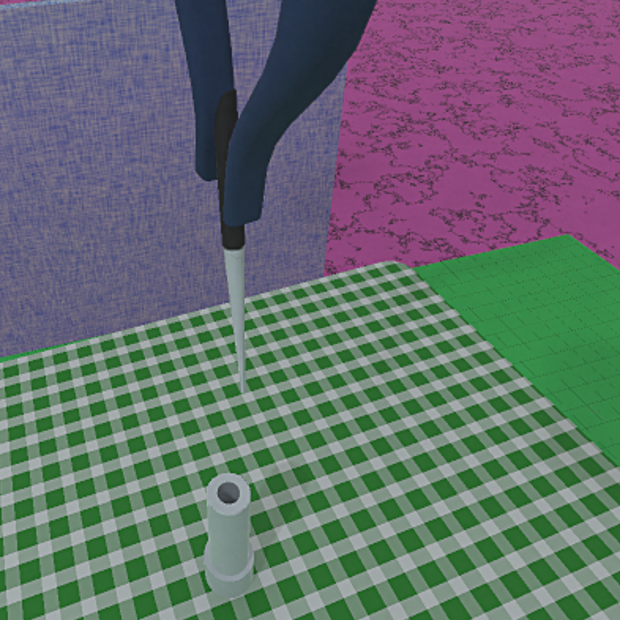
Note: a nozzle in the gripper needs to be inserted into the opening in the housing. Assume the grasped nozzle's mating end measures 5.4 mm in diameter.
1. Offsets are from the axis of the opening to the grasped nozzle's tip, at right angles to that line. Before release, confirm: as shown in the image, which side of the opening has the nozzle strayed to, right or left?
Right

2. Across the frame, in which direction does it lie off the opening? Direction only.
right

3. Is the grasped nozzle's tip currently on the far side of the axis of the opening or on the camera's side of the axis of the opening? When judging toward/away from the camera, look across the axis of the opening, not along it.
Camera's side

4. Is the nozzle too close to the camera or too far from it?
Too close

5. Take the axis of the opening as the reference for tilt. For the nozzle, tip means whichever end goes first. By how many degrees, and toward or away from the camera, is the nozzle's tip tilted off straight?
16.2 degrees, toward the camera.

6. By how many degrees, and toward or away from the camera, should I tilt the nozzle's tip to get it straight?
16.2 degrees, away from the camera.

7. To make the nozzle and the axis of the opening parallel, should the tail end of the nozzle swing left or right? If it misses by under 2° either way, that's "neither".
Right

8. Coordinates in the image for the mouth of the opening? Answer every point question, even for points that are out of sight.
[228, 492]

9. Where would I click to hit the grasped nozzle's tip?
[243, 391]

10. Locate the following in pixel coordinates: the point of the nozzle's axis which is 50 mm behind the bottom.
[232, 221]

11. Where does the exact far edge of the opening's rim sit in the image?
[228, 482]

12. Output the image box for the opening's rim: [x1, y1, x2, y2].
[217, 482, 240, 504]

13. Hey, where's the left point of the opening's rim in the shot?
[217, 492]

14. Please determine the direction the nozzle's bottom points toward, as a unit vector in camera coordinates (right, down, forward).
[0.08, 0.95, 0.30]

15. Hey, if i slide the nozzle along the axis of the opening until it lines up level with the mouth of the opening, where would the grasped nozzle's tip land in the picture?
[241, 519]

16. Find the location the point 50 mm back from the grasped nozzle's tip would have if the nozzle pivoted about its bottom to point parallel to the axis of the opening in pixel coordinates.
[245, 249]

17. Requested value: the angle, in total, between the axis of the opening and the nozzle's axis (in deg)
16.6°
